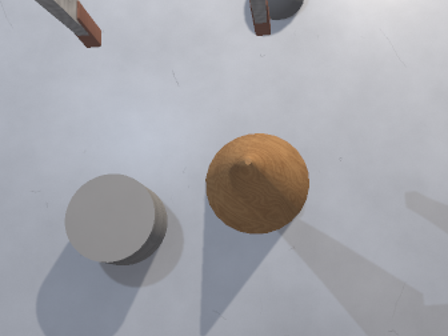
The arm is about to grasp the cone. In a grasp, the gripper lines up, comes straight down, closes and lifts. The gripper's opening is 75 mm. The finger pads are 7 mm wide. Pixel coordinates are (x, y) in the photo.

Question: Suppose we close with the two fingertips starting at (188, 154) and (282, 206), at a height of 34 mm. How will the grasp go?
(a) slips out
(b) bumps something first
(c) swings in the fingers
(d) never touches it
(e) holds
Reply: a
